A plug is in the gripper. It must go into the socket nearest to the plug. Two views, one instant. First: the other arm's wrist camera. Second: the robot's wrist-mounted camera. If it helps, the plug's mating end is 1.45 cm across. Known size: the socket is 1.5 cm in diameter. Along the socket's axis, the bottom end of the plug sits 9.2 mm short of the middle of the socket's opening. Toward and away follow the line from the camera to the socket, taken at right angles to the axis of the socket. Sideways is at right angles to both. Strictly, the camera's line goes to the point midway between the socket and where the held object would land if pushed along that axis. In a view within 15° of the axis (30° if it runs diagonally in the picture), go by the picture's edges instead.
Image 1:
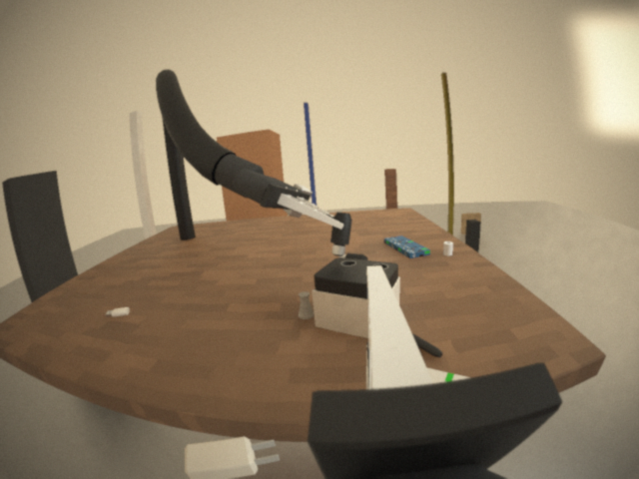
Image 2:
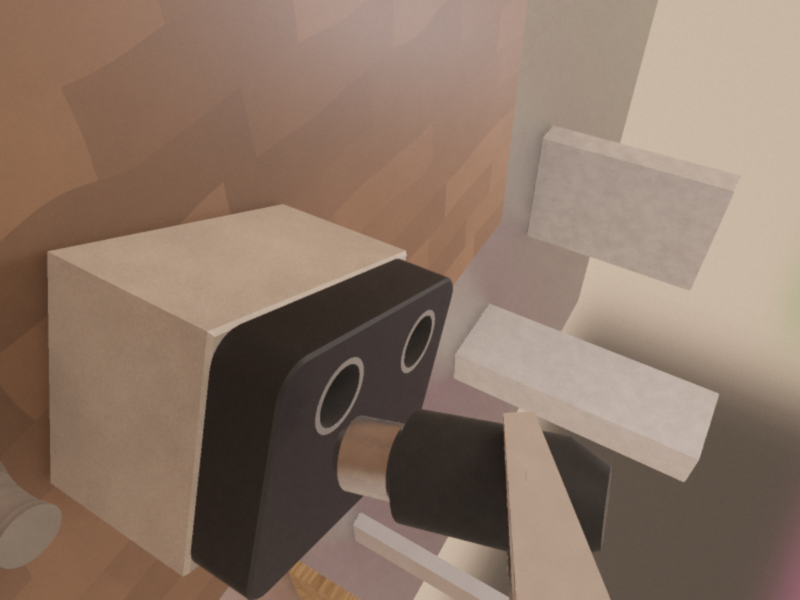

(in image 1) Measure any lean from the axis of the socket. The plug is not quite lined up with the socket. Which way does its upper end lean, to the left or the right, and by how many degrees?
To the right, 11°

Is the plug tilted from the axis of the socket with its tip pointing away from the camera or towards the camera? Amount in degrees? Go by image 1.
11 degrees towards

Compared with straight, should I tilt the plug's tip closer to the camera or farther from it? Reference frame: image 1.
Farther from the camera.

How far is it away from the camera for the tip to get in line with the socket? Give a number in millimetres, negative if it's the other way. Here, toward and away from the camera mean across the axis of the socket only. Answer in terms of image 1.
-2.0

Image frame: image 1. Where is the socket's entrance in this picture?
(348, 263)

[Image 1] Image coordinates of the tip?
(338, 255)

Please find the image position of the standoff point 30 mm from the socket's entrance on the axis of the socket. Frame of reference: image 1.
(347, 237)

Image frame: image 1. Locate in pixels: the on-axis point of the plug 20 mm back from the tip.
(340, 238)

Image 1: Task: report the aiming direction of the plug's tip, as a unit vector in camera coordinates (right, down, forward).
[-0.12, 0.99, 0.11]

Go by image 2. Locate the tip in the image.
(345, 450)

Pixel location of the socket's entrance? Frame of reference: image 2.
(340, 396)

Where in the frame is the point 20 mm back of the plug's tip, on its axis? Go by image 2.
(442, 472)

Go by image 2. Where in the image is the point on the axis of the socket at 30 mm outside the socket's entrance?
(466, 459)

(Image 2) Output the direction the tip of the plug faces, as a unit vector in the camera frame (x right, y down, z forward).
[-0.92, -0.11, 0.38]

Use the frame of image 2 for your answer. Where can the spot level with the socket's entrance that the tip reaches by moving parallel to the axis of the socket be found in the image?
(307, 430)

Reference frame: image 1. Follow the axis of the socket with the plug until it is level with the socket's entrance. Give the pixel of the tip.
(338, 263)

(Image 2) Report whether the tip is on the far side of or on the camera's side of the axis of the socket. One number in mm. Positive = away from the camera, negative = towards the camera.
-7.0

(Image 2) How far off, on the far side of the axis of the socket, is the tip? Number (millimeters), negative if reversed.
-7.0
